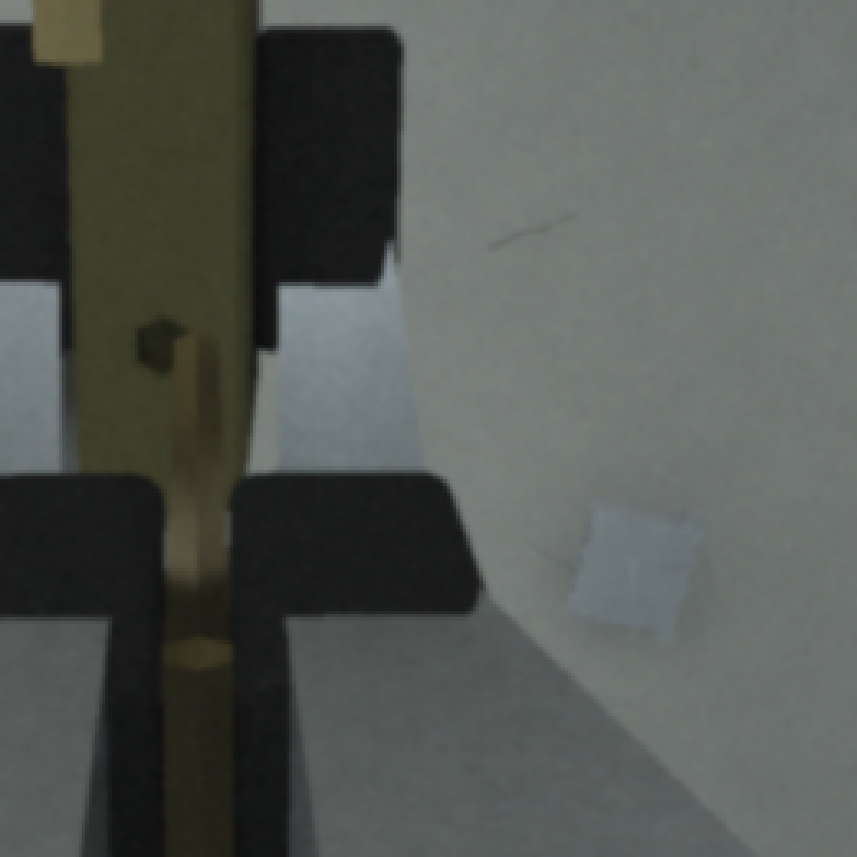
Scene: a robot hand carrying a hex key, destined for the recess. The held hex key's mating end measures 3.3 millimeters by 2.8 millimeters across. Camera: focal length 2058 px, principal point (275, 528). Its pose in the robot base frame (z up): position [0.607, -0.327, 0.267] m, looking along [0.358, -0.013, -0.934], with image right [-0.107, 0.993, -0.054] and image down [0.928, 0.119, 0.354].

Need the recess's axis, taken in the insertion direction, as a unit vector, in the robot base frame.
[0.00, -0.03, -1.00]

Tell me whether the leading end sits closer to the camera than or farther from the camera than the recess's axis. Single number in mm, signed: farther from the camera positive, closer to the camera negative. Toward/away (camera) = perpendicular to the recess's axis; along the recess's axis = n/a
-2.5

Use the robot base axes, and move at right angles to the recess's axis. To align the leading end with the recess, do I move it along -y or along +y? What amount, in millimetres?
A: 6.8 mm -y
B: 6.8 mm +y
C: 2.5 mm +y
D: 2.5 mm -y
D

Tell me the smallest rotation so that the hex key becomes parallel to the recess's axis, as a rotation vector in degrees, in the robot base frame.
[4, 1, 0]

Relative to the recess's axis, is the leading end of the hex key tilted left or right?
Left

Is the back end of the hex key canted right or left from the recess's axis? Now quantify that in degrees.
3 degrees right

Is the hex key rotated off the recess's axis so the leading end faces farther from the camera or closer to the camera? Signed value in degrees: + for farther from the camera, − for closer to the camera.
+1

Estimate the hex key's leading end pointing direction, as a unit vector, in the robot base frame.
[0.01, -0.09, -1.00]

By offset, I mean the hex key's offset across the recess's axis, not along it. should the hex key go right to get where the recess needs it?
no

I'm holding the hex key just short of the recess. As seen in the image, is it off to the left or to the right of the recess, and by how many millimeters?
To the right, 2.2 mm
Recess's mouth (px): (163, 348)
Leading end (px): (196, 353)
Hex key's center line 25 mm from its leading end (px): (197, 484)
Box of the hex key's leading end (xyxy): [174, 329, 218, 376]
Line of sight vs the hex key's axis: 16 degrees
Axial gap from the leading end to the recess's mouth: 7.7 mm
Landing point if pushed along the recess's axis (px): (203, 321)
